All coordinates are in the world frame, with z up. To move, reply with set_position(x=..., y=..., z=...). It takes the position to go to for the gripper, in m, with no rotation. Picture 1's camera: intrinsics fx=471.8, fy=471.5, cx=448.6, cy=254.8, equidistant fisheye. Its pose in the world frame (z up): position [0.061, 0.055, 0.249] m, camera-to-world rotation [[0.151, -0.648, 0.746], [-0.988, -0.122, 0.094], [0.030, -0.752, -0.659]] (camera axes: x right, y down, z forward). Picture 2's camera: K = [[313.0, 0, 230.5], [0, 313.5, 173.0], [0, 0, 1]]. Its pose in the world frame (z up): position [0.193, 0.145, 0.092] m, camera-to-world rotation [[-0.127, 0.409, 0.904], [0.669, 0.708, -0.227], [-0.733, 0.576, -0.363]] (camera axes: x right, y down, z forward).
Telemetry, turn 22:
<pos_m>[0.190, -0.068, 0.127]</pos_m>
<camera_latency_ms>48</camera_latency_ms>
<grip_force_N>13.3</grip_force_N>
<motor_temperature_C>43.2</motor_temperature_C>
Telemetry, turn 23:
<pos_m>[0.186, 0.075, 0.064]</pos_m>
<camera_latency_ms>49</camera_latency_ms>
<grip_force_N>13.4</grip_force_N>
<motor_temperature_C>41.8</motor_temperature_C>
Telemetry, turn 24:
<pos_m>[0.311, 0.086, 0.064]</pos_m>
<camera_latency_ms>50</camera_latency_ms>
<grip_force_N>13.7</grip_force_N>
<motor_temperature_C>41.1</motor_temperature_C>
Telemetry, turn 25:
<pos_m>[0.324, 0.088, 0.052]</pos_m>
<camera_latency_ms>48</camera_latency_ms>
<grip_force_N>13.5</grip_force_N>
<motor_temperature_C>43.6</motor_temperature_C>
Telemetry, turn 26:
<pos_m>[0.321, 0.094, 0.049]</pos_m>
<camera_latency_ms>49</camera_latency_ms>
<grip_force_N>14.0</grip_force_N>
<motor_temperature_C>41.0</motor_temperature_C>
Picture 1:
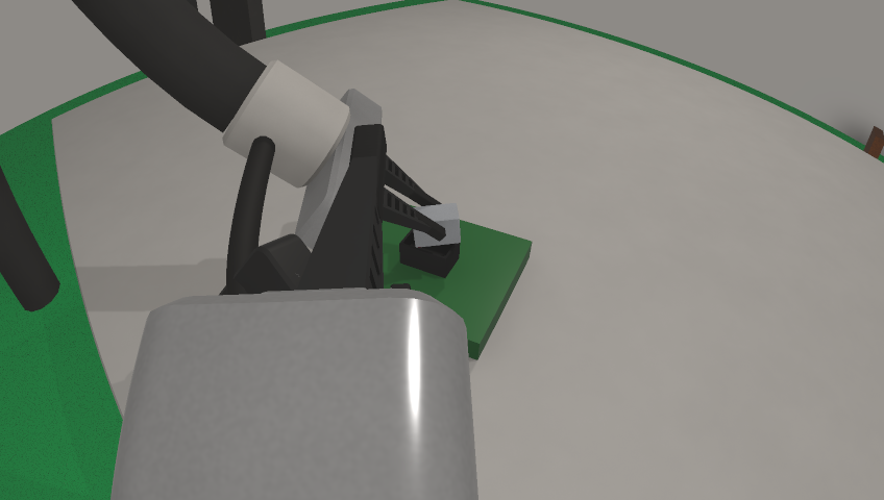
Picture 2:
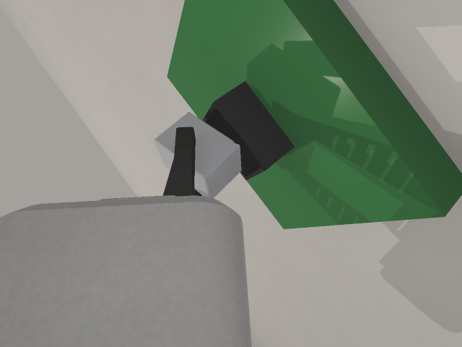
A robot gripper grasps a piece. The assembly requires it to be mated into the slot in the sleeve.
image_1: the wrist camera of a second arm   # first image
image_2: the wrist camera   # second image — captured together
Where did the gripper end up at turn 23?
[0.186, 0.075, 0.064]
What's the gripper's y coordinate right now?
0.094
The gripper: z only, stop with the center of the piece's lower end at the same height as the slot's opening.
set_position(x=0.321, y=0.094, z=0.044)
